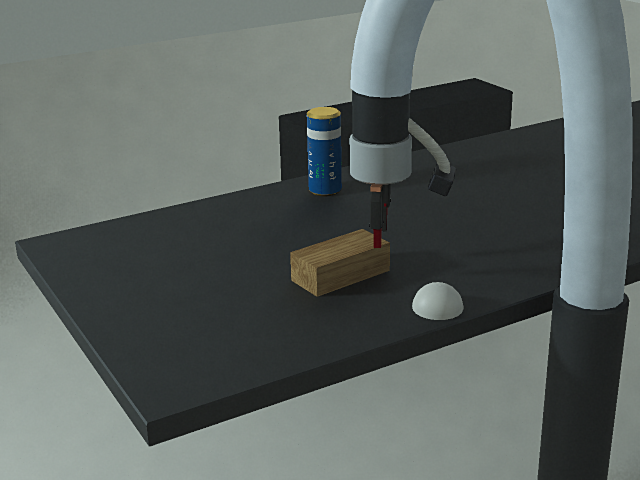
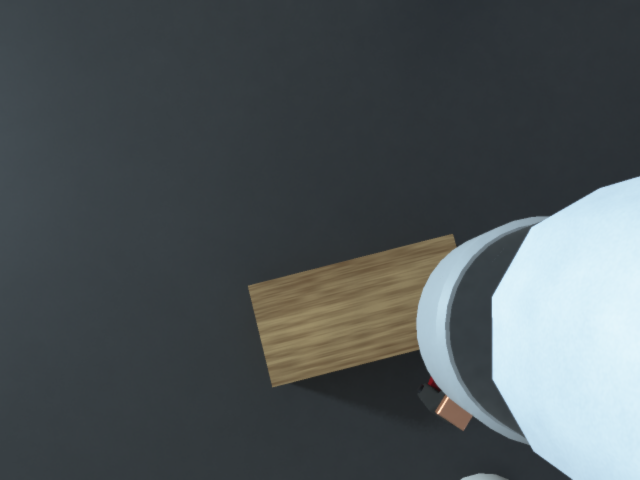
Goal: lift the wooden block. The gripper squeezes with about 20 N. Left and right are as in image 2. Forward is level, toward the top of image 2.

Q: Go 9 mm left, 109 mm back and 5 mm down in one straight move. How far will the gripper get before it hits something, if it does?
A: All the way
